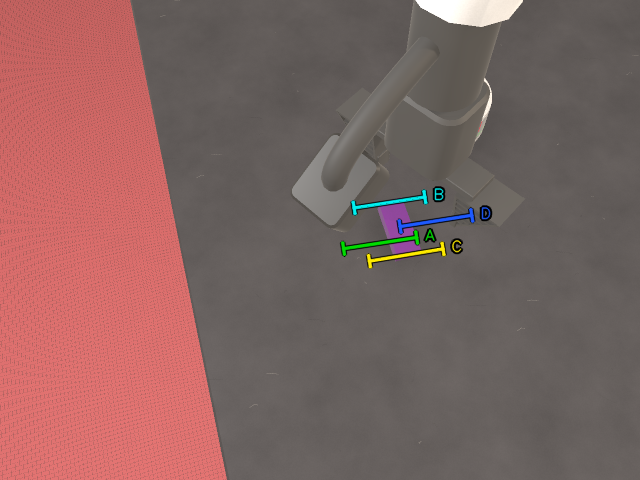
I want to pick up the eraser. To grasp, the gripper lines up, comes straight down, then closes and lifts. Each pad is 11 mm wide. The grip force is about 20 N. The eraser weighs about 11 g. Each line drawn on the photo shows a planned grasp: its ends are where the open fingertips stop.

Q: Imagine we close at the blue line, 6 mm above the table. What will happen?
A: A finger hits the eraser on the way in.

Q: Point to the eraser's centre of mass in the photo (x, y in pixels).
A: [398, 228]
